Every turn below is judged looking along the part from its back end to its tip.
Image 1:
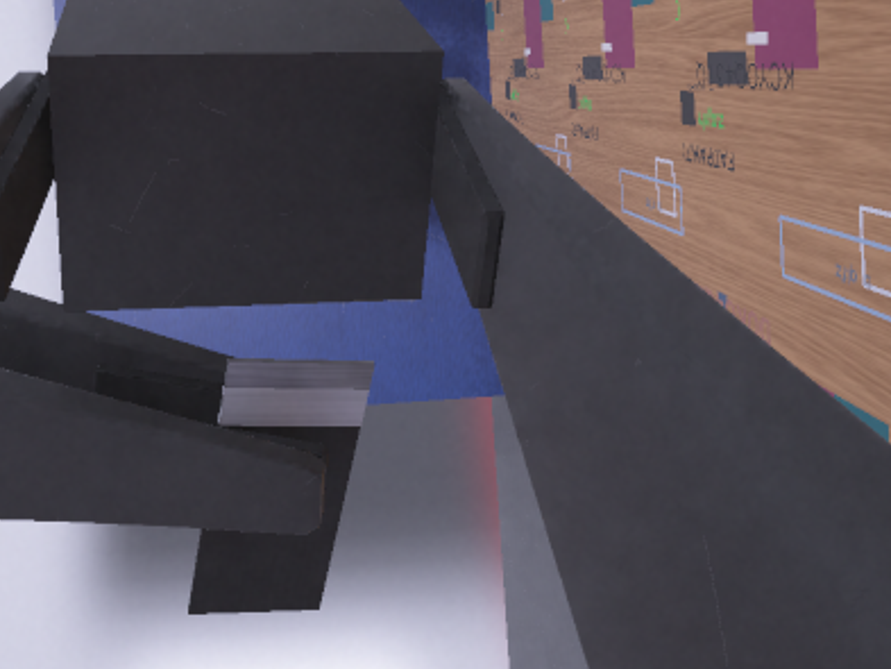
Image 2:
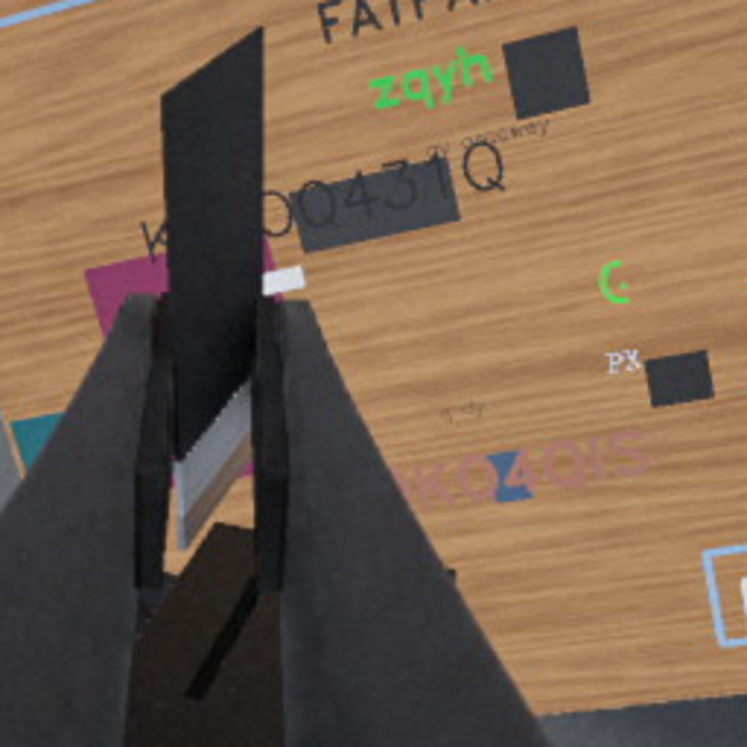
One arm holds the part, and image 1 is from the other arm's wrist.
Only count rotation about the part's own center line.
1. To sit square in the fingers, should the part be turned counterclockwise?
yes
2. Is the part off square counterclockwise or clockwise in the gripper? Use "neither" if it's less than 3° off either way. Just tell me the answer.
clockwise
